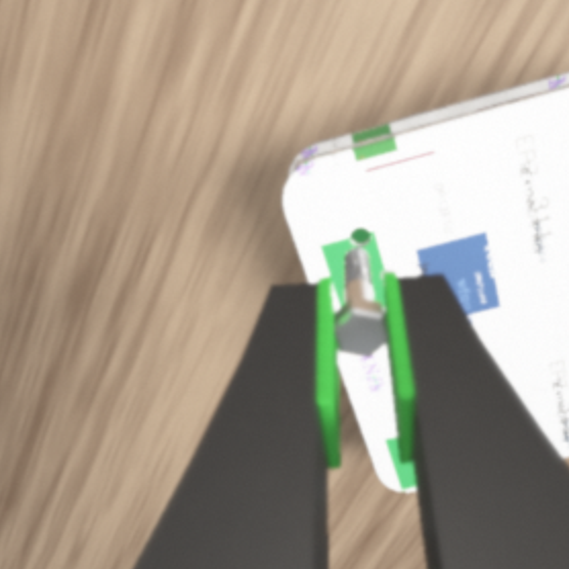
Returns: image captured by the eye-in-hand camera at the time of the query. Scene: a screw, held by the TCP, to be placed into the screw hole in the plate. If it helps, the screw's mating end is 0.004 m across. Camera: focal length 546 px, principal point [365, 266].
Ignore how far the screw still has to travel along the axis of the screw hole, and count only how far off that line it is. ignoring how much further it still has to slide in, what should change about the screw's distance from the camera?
make it farther
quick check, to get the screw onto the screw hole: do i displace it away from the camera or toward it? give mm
away from the camera, 5.7 mm
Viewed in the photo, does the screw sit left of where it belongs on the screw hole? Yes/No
Yes
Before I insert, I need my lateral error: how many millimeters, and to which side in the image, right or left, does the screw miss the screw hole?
1.0 mm, left
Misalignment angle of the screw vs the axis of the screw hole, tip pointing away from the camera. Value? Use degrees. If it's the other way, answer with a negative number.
0
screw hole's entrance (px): [360, 237]
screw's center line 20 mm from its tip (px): [360, 326]
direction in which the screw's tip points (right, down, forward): [-0.04, -0.42, 0.91]
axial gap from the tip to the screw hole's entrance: 22.9 mm
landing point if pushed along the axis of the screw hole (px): [353, 210]
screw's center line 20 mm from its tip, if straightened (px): [360, 326]
